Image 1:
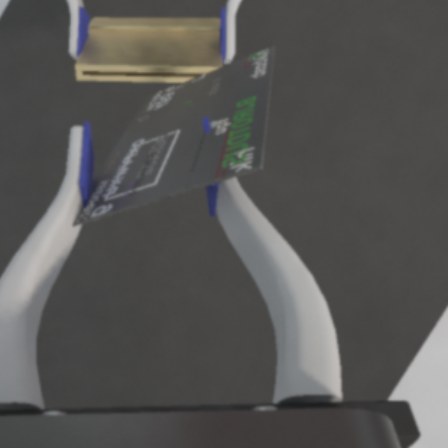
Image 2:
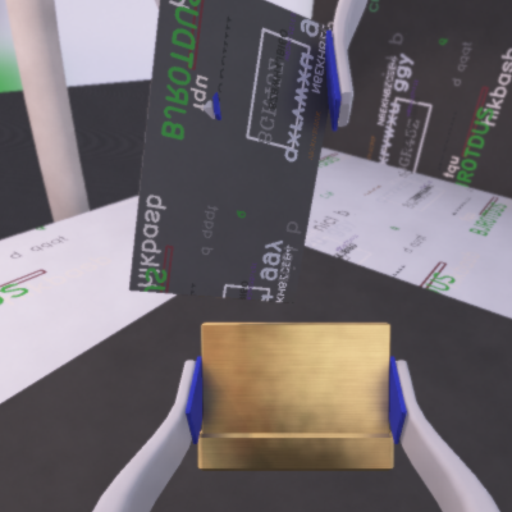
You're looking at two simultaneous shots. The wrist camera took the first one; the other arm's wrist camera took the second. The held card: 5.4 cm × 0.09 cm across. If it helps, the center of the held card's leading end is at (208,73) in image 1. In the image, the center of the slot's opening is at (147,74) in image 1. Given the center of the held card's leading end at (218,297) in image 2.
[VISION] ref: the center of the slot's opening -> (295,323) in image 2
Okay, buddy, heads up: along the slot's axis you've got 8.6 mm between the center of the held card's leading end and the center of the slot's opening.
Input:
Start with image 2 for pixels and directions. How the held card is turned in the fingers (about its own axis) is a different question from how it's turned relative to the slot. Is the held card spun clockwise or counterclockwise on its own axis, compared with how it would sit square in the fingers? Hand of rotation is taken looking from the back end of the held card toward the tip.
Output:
Counterclockwise
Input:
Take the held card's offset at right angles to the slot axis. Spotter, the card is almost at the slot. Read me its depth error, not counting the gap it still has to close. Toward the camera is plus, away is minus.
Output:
+4.0 mm
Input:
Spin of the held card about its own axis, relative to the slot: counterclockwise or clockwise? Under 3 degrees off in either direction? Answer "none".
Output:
Counterclockwise
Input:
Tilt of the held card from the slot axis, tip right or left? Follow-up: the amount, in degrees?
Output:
Left, 9 degrees
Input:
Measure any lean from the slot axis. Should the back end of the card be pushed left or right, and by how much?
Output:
Left, 9°
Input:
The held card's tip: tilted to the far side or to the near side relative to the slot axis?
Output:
Far side
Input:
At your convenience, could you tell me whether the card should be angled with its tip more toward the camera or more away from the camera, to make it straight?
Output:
Toward
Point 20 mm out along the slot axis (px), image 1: (143,100)
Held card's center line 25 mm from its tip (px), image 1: (197,98)
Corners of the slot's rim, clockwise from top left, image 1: (82,70), (215,73), (215,78), (82,75)
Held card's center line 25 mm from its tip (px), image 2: (230,217)
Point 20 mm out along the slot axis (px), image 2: (295,262)
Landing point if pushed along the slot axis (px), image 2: (218,324)
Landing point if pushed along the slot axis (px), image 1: (208,62)
